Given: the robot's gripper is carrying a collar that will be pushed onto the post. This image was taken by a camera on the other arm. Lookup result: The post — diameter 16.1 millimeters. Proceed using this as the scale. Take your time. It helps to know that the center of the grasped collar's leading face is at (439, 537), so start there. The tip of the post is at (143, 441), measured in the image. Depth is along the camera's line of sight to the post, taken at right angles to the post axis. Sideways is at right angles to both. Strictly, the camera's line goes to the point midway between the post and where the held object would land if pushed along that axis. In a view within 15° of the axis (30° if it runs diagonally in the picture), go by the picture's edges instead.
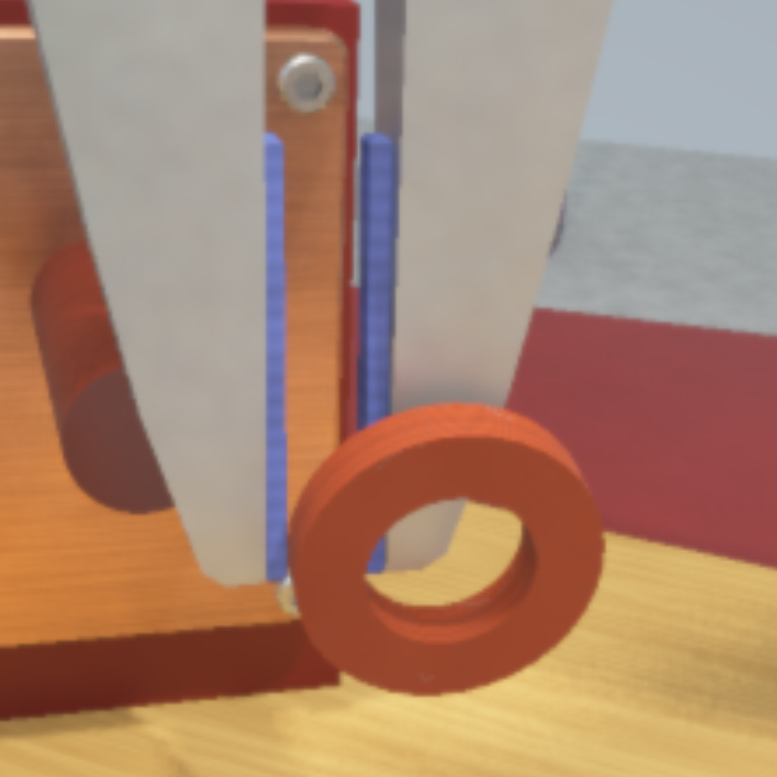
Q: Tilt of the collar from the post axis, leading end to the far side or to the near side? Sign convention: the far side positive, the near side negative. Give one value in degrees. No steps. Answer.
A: -6
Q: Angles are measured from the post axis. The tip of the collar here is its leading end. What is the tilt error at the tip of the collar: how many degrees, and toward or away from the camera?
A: 6° toward the camera
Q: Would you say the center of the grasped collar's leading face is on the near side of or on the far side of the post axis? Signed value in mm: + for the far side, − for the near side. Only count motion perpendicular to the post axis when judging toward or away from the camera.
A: 21.0
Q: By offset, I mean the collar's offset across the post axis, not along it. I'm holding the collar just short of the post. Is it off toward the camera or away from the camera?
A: It's off away from the camera.
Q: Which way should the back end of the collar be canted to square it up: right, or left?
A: It should be canted right.
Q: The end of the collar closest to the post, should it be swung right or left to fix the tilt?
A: It should be swung left.
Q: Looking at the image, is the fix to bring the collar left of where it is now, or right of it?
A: The fix is to bring it left.
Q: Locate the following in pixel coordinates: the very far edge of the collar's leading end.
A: (487, 643)
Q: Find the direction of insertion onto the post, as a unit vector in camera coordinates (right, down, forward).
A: [-0.28, -0.49, 0.82]
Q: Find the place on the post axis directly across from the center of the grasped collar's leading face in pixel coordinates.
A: (153, 471)
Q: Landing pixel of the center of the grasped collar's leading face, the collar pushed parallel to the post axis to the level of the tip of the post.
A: (419, 507)
